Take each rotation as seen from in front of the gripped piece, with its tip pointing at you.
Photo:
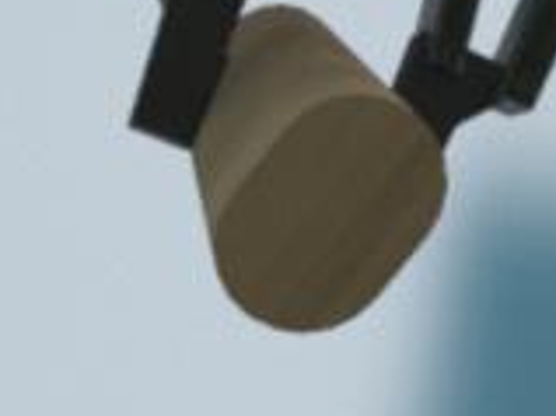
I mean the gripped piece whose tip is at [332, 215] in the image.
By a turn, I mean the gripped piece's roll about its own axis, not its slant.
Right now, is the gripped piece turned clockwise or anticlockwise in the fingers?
clockwise

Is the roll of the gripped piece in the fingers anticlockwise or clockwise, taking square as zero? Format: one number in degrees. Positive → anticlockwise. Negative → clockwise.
-15

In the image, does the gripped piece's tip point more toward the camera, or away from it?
toward
